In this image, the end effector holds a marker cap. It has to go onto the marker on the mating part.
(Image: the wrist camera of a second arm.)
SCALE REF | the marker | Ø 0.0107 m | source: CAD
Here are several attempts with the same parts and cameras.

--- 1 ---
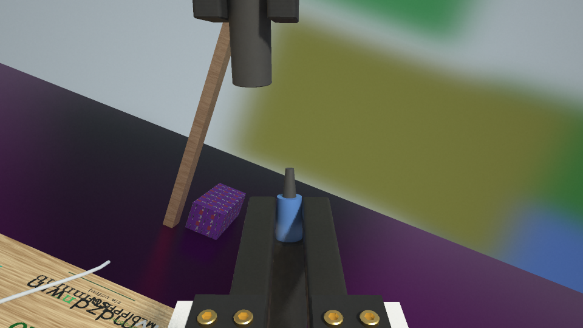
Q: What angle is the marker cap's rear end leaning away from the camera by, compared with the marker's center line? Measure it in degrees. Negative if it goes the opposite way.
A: -12.1
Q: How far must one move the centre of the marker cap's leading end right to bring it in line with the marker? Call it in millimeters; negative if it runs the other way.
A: 14.0
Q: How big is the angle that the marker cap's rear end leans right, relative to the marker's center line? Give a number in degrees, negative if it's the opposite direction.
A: -1.2
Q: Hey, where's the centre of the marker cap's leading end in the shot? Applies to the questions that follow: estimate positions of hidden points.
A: (252, 83)
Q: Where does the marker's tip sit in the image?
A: (289, 168)
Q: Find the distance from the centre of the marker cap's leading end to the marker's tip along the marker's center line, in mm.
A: 31.3

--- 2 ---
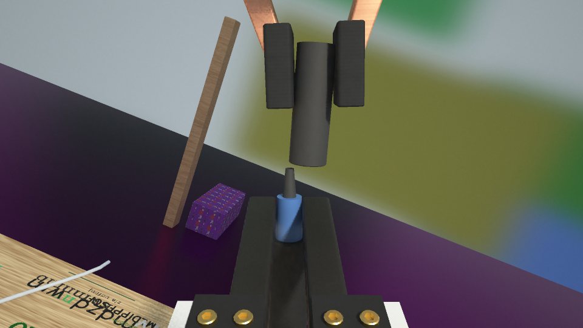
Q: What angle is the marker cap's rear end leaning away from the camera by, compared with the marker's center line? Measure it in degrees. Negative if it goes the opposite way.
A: -0.1
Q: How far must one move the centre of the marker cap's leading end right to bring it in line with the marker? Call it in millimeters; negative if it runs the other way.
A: -6.7
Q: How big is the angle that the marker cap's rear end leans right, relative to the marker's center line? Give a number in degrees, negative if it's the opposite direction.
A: 3.2
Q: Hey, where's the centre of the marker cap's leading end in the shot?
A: (307, 163)
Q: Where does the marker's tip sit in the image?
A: (289, 168)
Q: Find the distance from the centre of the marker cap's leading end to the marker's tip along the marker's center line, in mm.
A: 1.8

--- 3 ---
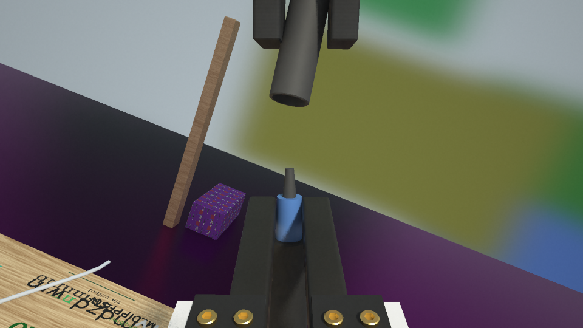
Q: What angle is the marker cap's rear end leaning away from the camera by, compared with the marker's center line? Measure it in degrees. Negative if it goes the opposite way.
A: 17.6
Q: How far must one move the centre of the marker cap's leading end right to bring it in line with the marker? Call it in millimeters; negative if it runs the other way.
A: 0.6
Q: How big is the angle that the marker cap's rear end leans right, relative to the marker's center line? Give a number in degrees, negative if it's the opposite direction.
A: 10.9
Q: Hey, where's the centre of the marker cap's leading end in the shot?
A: (288, 100)
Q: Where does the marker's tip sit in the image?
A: (289, 168)
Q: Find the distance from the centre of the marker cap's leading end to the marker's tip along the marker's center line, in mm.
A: 25.5

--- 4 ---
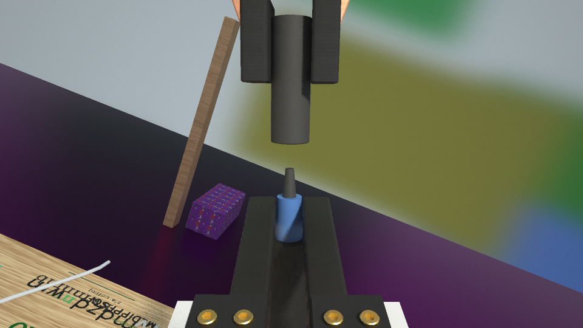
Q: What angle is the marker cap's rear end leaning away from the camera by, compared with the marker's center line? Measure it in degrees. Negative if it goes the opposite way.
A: 0.0
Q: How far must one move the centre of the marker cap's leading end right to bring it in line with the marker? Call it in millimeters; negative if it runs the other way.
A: 0.0
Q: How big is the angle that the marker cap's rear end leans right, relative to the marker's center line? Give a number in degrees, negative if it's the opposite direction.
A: 0.0
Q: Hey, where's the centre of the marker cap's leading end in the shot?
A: (290, 141)
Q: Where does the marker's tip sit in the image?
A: (289, 168)
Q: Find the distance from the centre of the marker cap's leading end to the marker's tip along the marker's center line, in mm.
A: 10.1

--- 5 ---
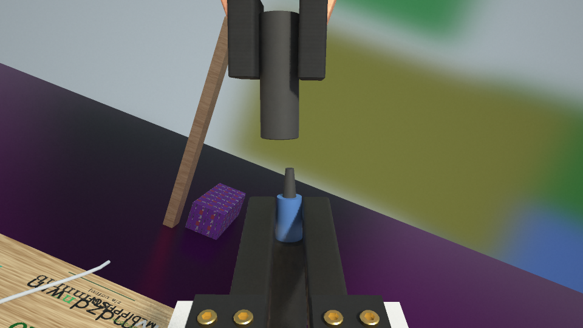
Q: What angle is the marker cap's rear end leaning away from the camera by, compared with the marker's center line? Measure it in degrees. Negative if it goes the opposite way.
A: 0.1
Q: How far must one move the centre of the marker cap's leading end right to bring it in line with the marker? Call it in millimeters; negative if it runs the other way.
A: 3.9
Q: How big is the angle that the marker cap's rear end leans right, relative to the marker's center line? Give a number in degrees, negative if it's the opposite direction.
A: -0.7
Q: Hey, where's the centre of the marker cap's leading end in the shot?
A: (279, 137)
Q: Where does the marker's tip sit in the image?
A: (289, 168)
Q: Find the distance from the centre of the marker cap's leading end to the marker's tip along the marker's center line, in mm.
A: 11.6

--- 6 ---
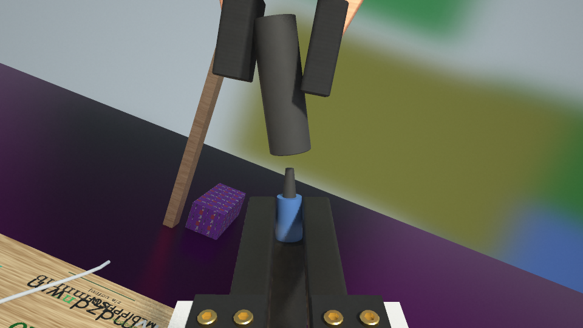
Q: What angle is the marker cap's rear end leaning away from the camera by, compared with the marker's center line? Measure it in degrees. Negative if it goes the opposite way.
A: -2.5
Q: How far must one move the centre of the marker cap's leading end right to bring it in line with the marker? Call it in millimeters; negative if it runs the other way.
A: -0.2
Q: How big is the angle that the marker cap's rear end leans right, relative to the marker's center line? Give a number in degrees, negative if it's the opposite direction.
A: -8.1
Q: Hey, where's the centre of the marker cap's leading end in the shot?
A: (290, 151)
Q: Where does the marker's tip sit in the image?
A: (289, 168)
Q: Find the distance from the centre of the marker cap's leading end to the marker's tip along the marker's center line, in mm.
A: 8.4

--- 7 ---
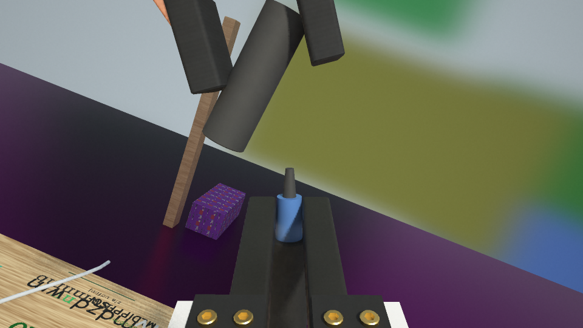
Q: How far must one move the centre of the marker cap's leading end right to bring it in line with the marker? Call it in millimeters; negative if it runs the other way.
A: 22.9
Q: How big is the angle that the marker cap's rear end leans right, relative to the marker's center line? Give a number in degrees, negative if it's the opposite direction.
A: 27.3
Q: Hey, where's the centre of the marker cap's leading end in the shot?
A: (222, 141)
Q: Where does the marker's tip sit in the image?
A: (289, 168)
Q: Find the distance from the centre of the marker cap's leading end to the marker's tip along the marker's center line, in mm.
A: 12.9
